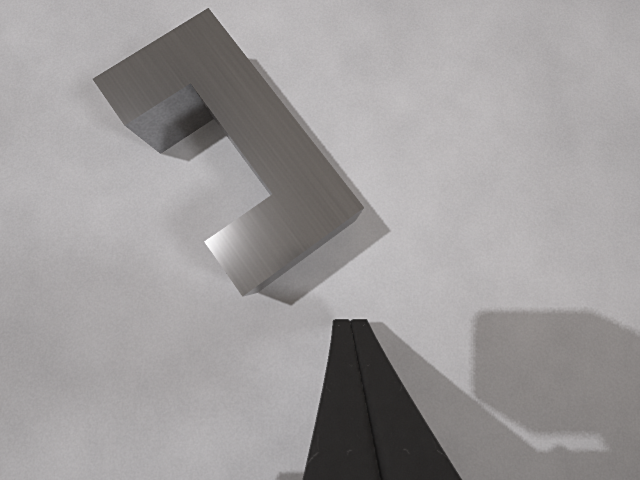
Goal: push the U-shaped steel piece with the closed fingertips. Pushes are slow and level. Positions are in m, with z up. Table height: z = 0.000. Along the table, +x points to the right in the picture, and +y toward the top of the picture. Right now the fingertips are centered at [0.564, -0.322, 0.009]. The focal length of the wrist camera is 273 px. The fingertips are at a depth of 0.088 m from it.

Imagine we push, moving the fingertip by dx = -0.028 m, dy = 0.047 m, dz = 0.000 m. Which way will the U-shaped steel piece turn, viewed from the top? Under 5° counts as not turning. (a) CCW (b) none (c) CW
b
